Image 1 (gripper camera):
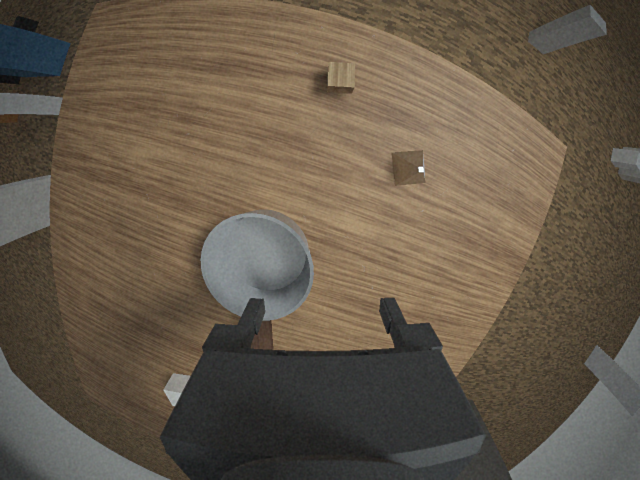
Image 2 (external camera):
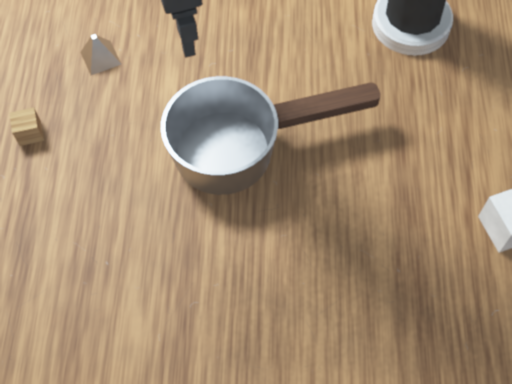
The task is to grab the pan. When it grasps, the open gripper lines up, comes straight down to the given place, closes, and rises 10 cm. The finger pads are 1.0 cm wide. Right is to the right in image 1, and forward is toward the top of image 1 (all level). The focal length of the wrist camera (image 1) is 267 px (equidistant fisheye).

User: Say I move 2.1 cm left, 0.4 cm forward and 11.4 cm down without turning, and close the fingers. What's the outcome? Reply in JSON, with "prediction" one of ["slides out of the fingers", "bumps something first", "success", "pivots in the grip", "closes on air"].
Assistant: {"prediction": "pivots in the grip"}

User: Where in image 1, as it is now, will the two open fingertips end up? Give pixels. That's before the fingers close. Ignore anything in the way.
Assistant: [265, 243] and [337, 243]

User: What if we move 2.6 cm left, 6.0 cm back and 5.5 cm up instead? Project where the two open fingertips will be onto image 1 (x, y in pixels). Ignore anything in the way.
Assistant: [220, 425] and [339, 432]

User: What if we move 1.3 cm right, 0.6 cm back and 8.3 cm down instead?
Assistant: [295, 264] and [374, 263]

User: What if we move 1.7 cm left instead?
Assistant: [239, 303] and [353, 305]

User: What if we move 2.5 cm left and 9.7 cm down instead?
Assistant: [258, 253] and [334, 253]

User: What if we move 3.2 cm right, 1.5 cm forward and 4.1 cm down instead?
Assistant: [315, 260] and [410, 259]

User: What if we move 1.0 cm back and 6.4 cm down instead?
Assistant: [279, 277] and [364, 276]

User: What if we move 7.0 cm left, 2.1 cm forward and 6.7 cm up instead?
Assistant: [104, 325] and [238, 345]

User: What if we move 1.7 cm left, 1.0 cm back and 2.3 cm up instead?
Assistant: [231, 337] and [356, 340]
